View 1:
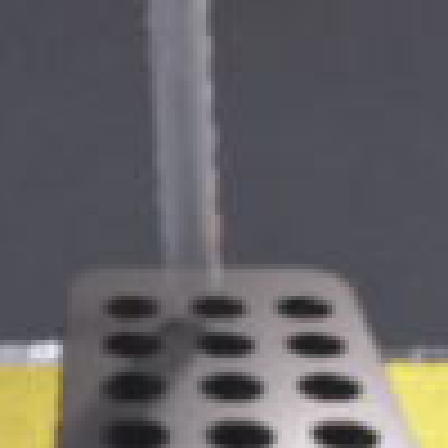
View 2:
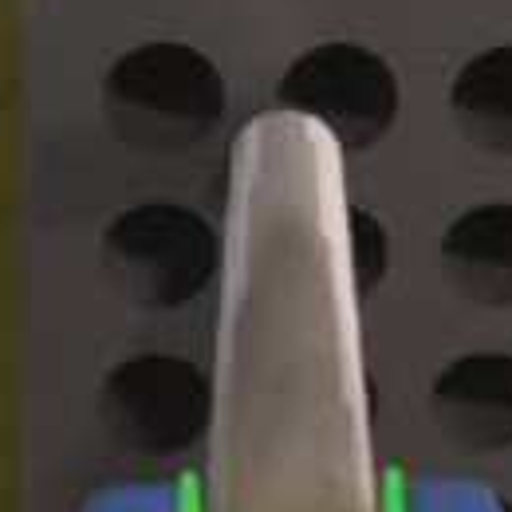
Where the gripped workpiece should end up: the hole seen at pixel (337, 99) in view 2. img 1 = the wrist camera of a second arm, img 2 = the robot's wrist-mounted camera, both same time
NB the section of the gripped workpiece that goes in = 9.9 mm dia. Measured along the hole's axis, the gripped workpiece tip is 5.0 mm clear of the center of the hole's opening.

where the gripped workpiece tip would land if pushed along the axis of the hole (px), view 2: [281, 136]
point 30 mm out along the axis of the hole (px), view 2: [374, 255]
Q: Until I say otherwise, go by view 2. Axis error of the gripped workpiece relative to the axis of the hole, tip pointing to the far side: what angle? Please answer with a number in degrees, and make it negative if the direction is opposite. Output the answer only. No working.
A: 9
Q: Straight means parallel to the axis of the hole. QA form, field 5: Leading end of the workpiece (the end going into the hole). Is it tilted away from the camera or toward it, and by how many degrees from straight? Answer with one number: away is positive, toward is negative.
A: 9°
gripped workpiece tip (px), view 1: [192, 290]
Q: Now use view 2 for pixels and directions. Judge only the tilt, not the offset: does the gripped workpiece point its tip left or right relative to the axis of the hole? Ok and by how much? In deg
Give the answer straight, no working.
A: right, 2°
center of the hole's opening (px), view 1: [217, 307]
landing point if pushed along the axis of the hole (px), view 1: [192, 315]
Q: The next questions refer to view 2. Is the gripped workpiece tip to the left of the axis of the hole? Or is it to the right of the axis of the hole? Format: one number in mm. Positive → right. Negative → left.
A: -5.8
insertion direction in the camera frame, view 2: [-0.09, -0.32, 0.94]
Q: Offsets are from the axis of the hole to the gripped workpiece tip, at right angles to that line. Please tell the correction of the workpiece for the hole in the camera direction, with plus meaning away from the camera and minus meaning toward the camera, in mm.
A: -2.5 mm
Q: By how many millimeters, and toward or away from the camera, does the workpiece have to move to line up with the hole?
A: 2.5 mm toward the camera.
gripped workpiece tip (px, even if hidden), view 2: [285, 160]
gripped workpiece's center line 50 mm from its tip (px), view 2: [288, 382]
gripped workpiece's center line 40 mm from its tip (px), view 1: [180, 68]
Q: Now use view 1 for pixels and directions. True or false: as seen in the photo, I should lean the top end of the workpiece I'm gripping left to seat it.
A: False
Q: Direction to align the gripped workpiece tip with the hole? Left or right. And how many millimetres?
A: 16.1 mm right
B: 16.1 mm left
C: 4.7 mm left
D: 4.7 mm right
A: D
